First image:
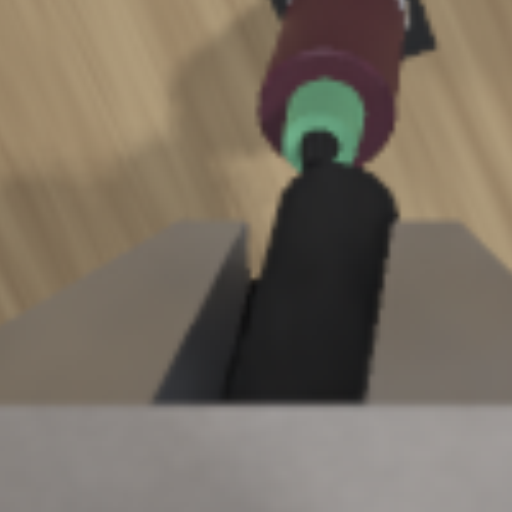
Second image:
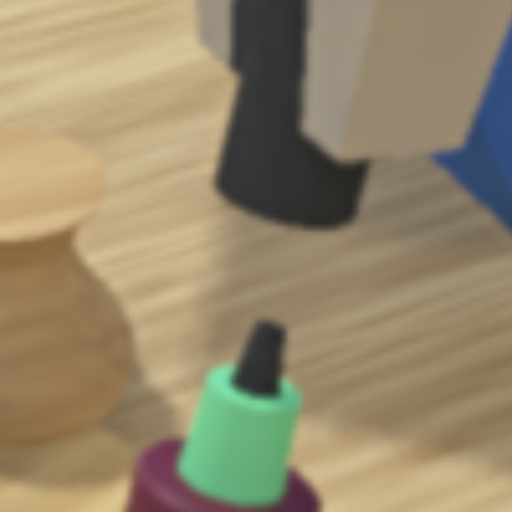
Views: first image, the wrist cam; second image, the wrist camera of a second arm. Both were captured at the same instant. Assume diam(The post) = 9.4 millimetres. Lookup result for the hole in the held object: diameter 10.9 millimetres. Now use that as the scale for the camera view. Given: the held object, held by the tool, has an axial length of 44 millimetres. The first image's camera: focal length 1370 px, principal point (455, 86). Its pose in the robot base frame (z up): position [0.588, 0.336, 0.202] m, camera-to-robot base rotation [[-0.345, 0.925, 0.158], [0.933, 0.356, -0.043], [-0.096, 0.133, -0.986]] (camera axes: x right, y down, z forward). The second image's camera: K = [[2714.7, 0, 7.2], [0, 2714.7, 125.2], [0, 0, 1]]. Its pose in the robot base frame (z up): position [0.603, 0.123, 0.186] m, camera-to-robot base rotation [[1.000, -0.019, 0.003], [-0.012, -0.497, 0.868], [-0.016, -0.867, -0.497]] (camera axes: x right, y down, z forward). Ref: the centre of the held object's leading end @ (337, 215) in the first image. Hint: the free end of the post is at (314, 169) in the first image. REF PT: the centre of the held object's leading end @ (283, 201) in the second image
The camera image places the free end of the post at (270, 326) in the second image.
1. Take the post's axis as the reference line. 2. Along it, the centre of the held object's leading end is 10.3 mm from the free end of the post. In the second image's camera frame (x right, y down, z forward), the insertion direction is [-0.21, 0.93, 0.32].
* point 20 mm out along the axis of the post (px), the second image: (327, 113)
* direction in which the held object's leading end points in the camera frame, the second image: [-0.21, 0.93, 0.32]
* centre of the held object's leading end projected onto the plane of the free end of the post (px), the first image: (345, 170)
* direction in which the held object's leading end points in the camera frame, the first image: [0.00, -0.40, 0.92]
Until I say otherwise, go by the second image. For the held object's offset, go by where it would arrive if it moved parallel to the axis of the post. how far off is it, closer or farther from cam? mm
farther, 3 mm
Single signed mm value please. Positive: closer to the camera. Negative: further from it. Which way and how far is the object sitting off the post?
-3
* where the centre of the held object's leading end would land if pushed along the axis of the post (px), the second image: (255, 309)
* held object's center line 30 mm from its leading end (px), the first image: (310, 385)
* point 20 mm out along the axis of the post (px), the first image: (295, 261)
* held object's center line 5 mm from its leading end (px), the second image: (297, 148)
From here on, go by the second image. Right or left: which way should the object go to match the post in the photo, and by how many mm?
Right, 2 mm
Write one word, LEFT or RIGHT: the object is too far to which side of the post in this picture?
LEFT
